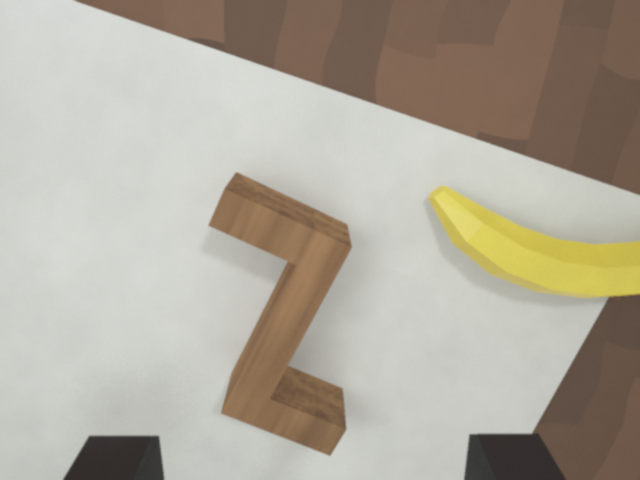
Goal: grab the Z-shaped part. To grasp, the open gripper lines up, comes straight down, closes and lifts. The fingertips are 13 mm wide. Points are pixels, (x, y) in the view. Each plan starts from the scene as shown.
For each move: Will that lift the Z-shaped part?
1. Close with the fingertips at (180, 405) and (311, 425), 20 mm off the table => No
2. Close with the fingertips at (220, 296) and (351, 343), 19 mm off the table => Yes
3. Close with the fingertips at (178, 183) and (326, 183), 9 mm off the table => No
